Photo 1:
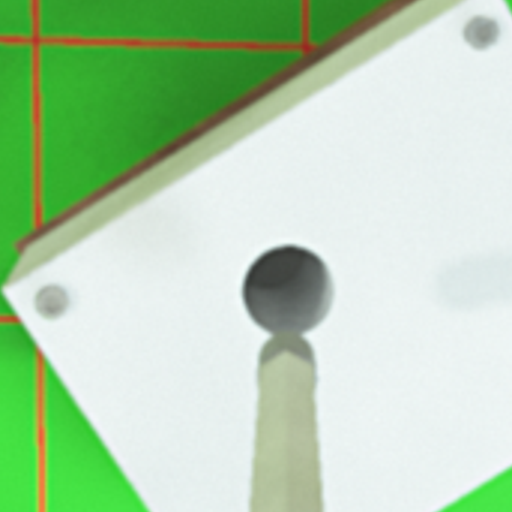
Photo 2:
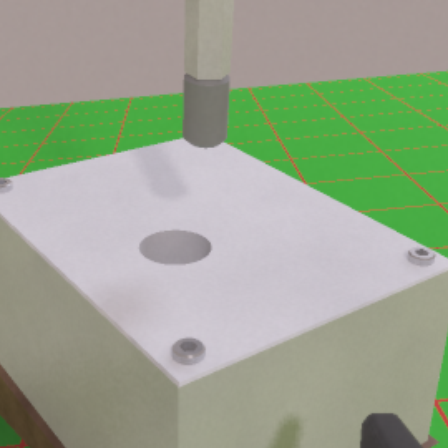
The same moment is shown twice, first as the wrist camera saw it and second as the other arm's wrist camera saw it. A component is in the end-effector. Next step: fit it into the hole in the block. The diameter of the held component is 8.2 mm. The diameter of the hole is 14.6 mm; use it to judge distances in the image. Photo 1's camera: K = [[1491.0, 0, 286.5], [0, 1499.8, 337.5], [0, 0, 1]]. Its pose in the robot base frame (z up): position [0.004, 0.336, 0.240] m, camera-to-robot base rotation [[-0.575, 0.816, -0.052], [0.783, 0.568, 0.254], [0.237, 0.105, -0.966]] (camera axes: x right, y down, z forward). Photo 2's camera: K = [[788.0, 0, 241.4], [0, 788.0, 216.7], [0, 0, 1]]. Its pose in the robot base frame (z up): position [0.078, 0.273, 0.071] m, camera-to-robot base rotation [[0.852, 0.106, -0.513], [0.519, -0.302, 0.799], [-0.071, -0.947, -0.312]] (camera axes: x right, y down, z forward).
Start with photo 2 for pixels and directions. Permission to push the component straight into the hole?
Not yet. Swing the component's tail end 5 degrees away from the camera, pivoting on its leading end. Shift the component 5 mm left. Then slide it straight in.
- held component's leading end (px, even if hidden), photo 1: (287, 358)
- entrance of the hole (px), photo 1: (288, 291)
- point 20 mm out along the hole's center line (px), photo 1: (300, 315)
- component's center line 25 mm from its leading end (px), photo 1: (287, 404)
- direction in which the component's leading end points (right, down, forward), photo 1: [0.00, -0.21, 0.98]
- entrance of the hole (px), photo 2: (175, 246)
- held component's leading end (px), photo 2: (204, 140)
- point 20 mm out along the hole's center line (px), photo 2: (175, 154)
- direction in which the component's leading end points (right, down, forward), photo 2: [-0.06, 0.85, 0.52]
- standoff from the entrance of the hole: 24 mm
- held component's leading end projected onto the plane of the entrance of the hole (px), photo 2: (202, 251)
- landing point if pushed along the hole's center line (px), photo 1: (273, 325)

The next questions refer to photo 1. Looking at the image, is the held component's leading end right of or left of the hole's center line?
left
